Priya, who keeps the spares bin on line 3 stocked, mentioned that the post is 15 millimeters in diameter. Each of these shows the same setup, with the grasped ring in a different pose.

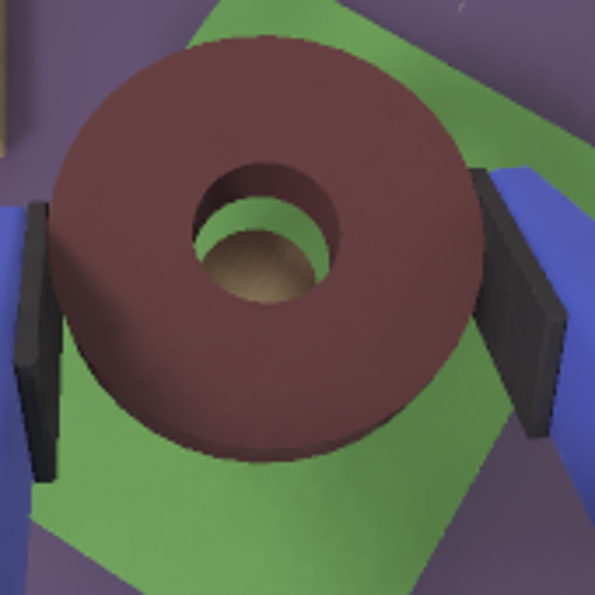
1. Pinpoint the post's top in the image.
(256, 287)

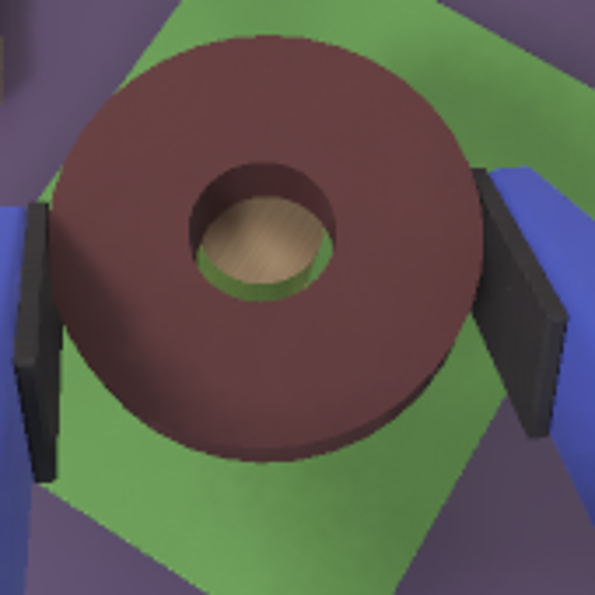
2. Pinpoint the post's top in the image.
(260, 222)

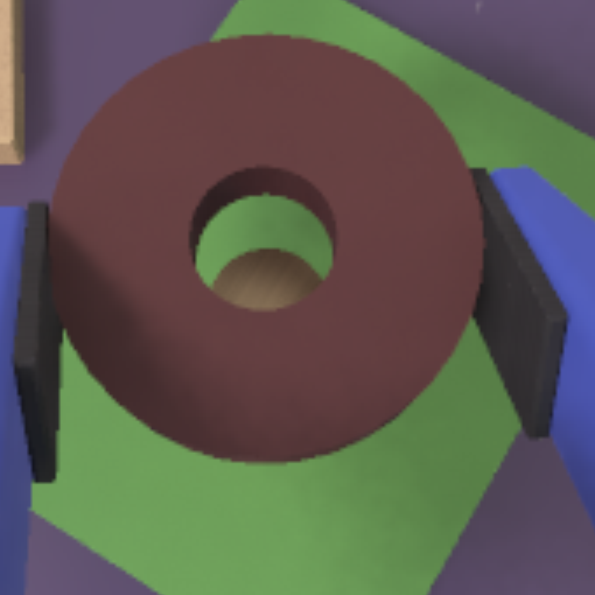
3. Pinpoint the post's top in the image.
(268, 306)

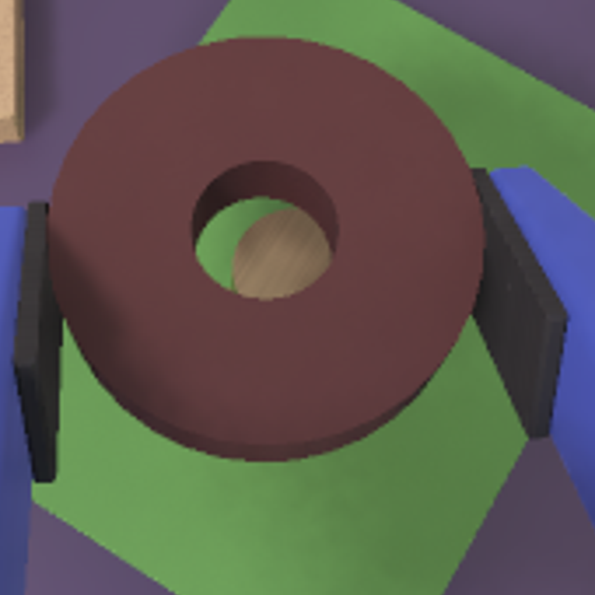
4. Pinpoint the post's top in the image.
(296, 268)

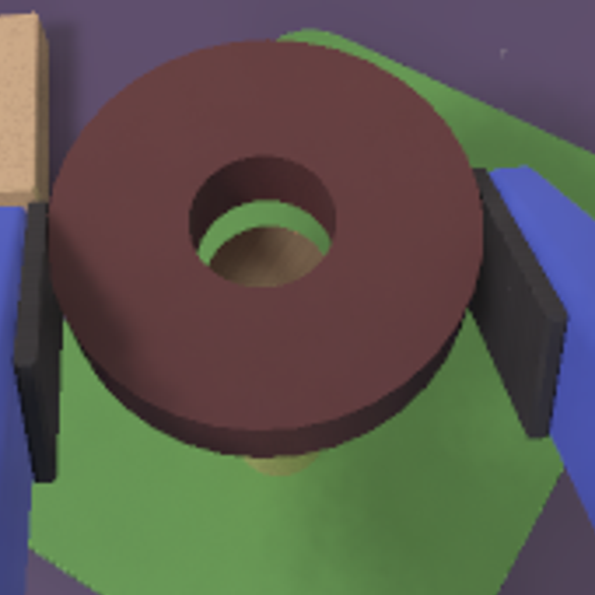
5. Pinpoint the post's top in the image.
(267, 282)

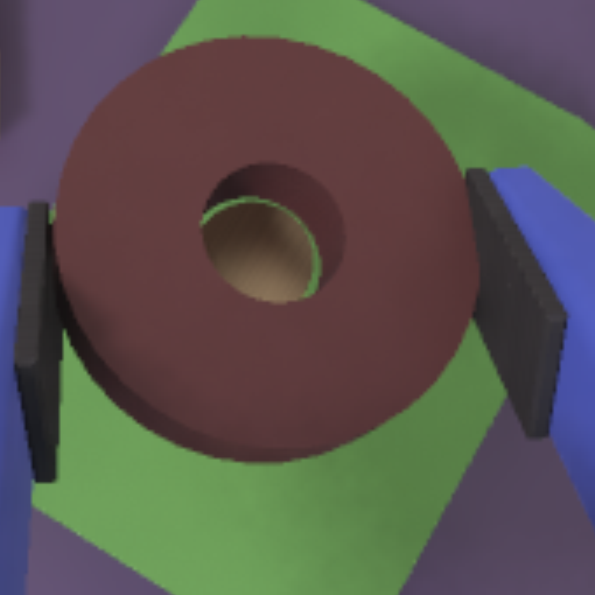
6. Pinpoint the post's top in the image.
(252, 259)

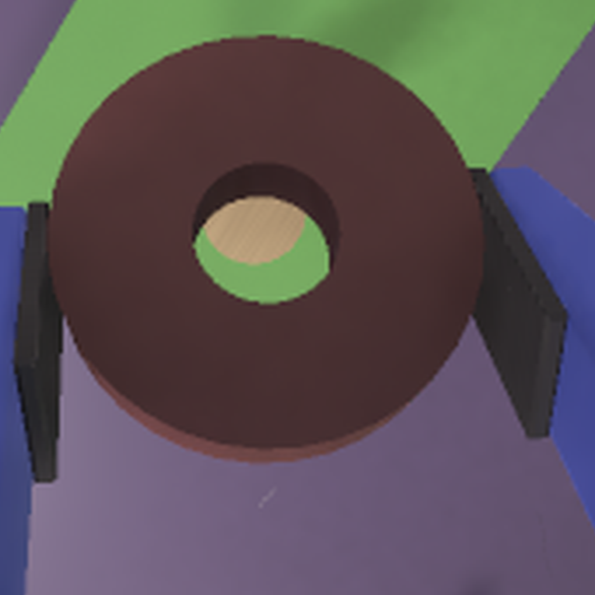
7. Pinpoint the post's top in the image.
(253, 213)
